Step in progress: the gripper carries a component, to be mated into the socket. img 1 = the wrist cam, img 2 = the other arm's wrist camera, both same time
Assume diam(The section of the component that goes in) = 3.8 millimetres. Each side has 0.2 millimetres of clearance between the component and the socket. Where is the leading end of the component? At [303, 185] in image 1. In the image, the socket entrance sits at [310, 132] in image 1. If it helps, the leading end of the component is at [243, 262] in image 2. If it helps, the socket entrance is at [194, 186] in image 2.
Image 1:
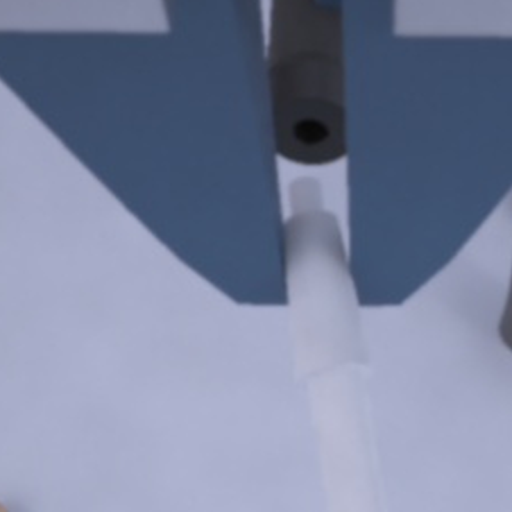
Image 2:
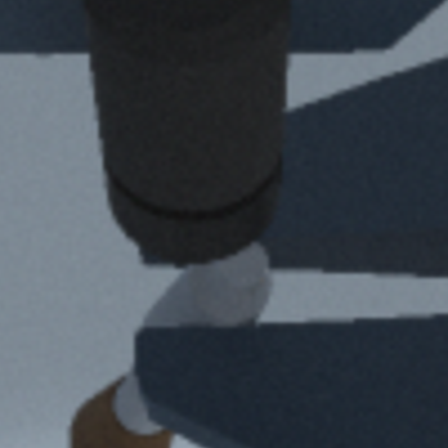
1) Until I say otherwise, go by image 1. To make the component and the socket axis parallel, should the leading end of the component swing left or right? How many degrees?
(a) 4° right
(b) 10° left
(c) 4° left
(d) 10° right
d

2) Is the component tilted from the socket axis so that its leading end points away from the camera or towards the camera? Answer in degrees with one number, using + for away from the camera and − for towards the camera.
-10

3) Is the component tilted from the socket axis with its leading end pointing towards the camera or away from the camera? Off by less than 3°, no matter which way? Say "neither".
Towards

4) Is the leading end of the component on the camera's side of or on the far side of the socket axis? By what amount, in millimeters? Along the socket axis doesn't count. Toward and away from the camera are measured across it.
Camera's side, 3.3 mm

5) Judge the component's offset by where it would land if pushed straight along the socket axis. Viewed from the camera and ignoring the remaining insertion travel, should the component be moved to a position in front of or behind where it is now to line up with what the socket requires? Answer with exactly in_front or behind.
behind
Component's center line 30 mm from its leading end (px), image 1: [346, 446]
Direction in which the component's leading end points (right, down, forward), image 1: [-0.16, -0.97, 0.20]
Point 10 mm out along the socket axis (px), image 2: [196, 256]
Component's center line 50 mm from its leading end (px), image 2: [142, 407]
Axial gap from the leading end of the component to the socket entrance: 10.5 mm
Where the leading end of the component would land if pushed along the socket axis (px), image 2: [244, 190]
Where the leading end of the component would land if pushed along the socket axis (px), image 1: [306, 112]

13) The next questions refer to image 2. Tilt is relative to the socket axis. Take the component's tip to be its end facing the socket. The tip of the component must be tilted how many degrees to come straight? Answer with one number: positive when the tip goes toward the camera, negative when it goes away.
-10°

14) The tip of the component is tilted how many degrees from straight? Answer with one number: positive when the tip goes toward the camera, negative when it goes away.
+10°
